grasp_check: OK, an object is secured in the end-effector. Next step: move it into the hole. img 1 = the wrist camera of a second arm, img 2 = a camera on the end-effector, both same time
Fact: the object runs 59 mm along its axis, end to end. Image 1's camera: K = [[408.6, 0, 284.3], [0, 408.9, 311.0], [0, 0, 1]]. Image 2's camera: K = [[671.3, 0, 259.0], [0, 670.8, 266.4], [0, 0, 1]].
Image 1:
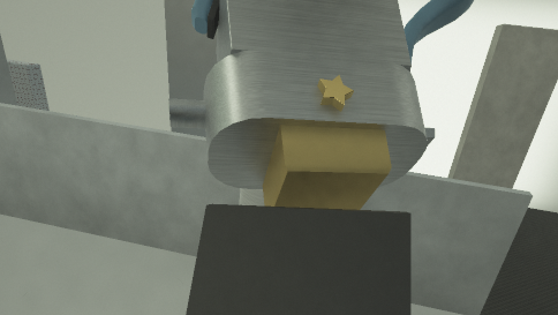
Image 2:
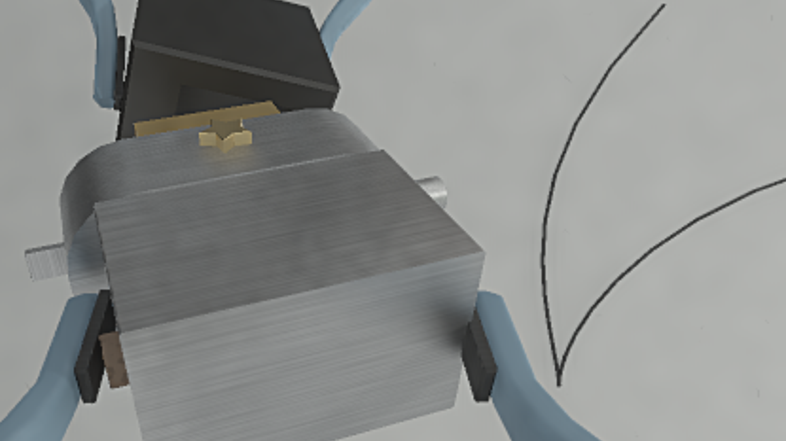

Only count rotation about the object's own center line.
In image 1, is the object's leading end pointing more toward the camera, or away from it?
Toward

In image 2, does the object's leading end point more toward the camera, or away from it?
Away
